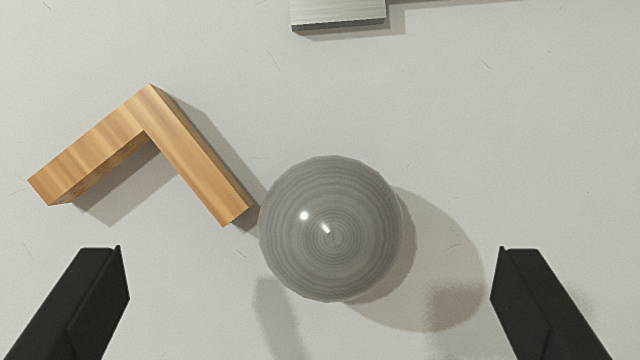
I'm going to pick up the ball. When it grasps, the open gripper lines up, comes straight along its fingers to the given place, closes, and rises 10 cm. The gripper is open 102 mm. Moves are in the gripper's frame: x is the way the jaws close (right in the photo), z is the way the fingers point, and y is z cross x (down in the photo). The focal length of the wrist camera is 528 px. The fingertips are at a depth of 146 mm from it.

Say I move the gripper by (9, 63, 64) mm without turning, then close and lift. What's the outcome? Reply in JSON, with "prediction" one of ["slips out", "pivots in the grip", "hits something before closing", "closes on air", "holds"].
{"prediction": "slips out"}
